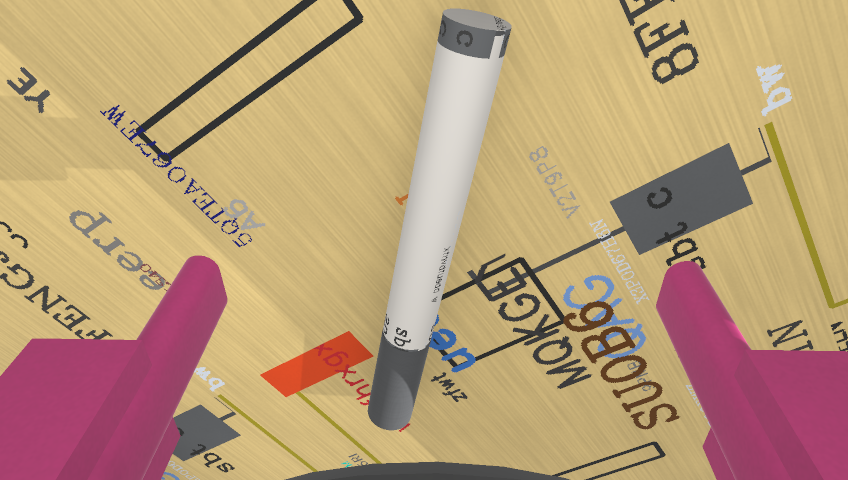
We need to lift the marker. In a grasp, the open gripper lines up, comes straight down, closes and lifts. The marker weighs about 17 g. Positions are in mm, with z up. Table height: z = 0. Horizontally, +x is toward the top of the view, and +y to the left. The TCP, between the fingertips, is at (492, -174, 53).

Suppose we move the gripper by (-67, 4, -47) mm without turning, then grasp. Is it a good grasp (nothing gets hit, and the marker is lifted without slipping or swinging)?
Yes

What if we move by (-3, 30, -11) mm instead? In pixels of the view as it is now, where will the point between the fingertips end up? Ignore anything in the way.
(303, 258)

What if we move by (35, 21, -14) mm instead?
(332, 89)

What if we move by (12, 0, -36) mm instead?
(441, 153)

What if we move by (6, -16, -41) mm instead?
(502, 165)

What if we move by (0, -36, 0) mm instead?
(615, 285)
